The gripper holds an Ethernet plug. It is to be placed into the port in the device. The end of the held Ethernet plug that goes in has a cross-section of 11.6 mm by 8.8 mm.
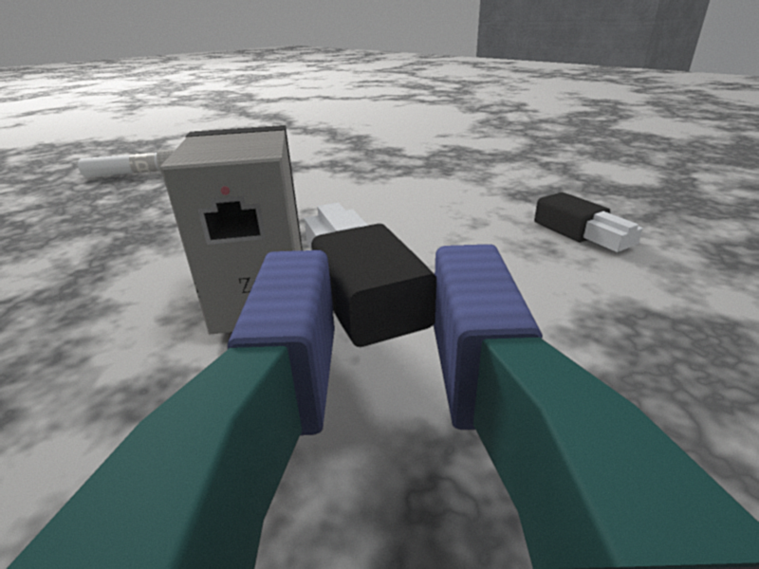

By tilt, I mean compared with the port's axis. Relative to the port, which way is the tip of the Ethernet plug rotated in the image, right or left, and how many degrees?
Left, 13 degrees
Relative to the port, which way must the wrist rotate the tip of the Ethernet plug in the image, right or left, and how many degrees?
Right, 13 degrees
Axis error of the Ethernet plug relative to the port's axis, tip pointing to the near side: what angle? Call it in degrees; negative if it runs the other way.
-3
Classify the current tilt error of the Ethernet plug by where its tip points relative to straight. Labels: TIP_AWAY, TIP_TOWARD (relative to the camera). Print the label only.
TIP_AWAY
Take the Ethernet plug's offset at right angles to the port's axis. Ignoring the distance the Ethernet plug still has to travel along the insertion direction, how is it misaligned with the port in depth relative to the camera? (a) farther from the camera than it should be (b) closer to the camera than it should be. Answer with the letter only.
b
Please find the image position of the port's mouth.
x=232, y=224
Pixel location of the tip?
x=329, y=226
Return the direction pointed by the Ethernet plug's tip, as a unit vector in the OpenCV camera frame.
[-0.37, -0.47, 0.80]
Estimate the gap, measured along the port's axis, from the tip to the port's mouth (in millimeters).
9
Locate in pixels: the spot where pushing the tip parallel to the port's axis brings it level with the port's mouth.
x=327, y=212
